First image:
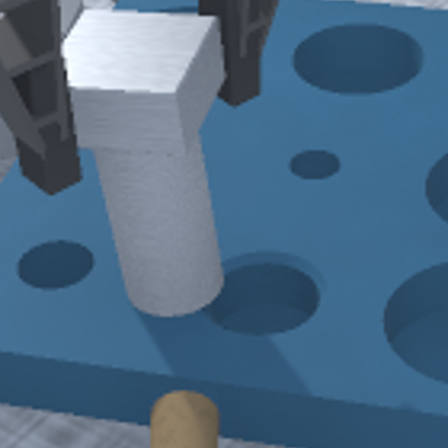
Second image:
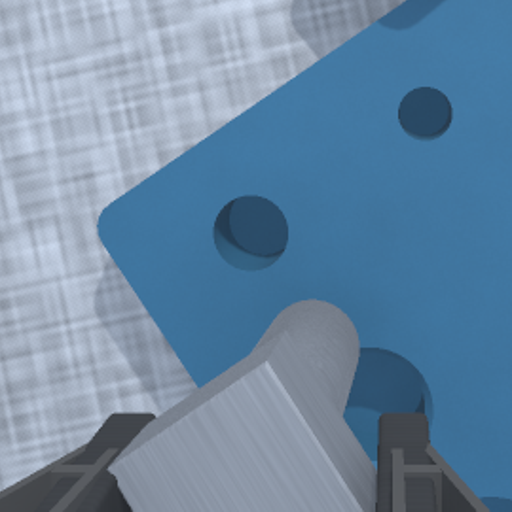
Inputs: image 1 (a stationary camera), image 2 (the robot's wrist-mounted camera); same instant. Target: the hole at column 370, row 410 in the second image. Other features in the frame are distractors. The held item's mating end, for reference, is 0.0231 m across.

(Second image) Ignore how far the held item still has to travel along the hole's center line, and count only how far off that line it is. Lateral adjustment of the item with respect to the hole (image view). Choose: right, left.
Right
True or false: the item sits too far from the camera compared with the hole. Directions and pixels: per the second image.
False
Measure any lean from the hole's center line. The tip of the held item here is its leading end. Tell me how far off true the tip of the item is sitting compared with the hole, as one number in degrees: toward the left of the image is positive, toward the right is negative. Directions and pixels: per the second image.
-2°
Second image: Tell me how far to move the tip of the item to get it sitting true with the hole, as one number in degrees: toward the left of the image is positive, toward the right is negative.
2°
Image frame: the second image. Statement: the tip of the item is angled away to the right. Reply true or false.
true
